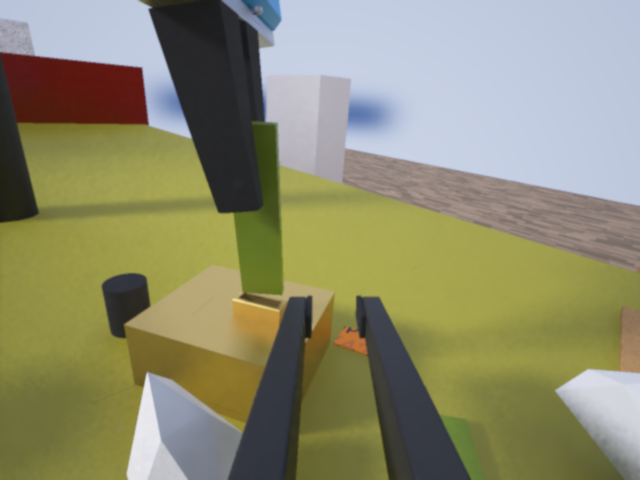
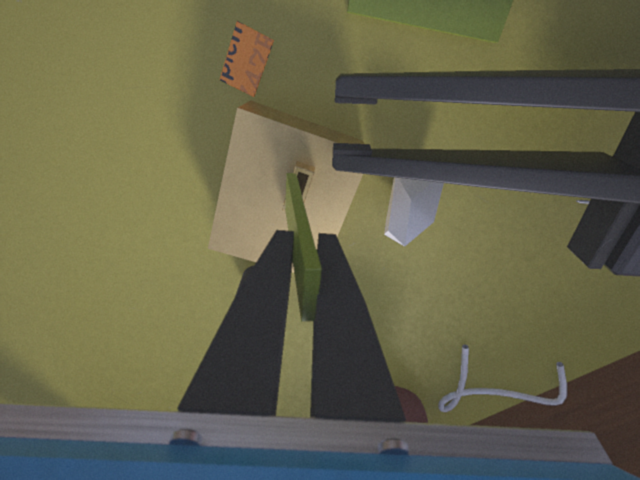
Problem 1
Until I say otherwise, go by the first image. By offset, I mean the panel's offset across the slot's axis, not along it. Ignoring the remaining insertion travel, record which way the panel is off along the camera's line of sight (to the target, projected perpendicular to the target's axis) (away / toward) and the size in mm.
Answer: Away, 2.9 mm
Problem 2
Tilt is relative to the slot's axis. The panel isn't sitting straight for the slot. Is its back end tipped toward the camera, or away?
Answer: Toward
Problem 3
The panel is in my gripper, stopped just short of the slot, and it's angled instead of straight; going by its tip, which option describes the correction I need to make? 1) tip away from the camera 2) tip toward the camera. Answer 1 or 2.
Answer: 2
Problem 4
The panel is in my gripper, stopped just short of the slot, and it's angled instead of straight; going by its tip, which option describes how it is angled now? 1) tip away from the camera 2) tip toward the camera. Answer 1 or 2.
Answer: 1
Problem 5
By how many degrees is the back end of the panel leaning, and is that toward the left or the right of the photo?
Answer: 3.5°, toward the left.
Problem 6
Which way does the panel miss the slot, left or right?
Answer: right
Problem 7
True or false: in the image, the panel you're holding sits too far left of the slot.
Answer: False
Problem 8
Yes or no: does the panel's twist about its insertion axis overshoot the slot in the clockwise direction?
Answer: No
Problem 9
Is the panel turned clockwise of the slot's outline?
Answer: No.
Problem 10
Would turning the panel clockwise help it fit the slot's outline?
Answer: Yes.
